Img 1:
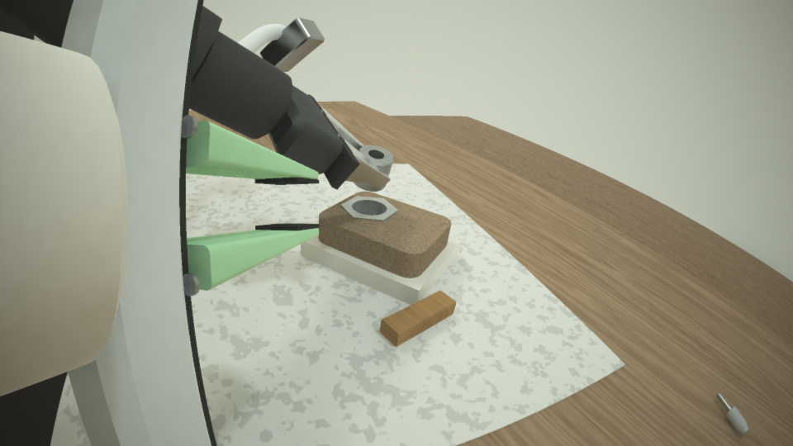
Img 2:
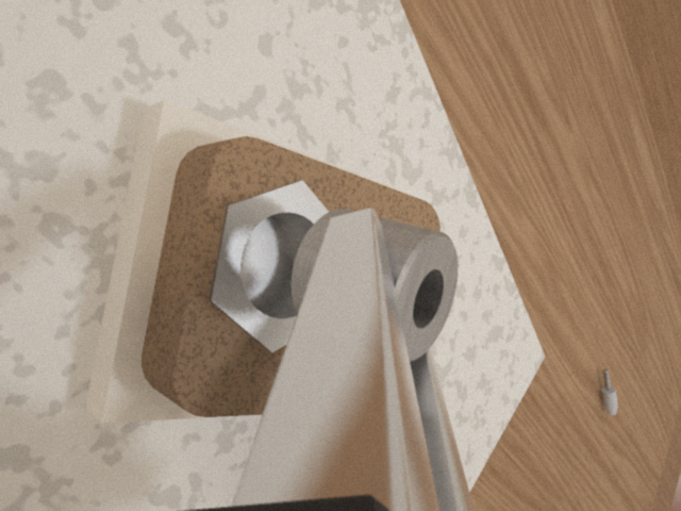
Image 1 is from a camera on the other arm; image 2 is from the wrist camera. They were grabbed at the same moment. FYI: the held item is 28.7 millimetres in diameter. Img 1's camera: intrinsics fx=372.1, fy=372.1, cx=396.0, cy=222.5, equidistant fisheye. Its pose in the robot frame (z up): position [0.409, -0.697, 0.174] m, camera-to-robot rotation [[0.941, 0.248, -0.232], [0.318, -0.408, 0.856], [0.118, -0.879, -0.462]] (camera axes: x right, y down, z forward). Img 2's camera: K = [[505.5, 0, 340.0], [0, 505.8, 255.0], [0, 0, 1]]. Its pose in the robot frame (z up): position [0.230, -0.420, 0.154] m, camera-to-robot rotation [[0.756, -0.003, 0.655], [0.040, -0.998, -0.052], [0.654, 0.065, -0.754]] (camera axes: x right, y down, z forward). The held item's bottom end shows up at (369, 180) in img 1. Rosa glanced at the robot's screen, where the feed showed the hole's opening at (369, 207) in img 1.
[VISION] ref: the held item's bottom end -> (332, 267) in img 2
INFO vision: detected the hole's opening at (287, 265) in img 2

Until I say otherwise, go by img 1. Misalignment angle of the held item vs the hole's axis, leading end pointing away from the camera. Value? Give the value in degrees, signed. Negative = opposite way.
14
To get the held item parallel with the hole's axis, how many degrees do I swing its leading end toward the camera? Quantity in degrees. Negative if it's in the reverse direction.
14
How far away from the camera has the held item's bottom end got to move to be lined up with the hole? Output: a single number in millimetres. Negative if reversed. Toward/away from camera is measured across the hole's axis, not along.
-2.4
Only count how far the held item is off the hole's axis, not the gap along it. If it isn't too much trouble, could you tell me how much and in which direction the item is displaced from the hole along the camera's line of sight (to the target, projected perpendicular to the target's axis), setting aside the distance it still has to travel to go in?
2.4 mm away from the camera
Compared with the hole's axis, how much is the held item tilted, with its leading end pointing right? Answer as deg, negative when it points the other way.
-8
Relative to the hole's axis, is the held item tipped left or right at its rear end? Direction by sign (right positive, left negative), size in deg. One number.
8
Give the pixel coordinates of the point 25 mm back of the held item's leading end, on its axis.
(376, 155)
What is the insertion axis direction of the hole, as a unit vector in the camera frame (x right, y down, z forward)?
[-0.12, 0.88, 0.46]
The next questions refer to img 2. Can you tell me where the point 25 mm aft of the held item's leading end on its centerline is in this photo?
(423, 297)
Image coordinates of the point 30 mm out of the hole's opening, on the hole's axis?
(361, 275)
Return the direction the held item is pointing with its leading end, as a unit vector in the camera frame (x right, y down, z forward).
[-0.78, -0.24, 0.57]
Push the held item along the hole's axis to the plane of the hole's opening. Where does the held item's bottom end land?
(278, 260)
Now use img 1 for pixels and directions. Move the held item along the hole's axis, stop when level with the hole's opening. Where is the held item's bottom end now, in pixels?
(366, 205)
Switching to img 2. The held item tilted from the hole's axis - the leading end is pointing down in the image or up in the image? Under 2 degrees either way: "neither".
Up
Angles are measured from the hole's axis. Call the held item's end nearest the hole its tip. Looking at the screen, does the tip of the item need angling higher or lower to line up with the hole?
Lower
